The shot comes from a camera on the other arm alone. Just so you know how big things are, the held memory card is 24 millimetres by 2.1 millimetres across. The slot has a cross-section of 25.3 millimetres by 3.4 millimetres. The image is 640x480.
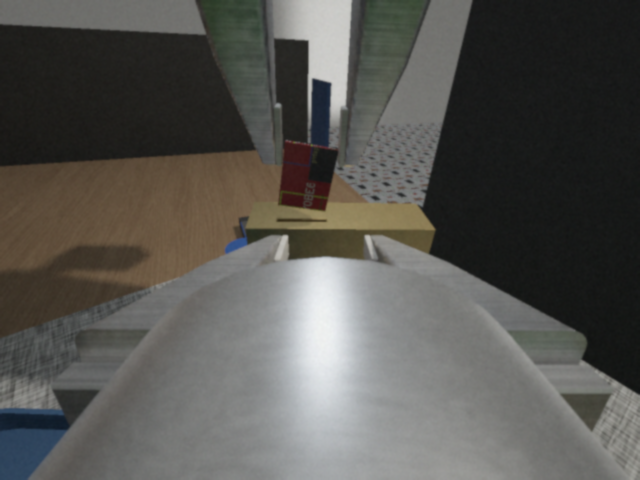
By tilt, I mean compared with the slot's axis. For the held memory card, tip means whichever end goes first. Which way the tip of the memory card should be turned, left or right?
It should be turned to the right.

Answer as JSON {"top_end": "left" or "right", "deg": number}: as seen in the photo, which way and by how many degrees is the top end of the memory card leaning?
{"top_end": "right", "deg": 8.2}

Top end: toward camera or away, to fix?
away

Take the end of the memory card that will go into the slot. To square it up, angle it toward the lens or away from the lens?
Toward the lens
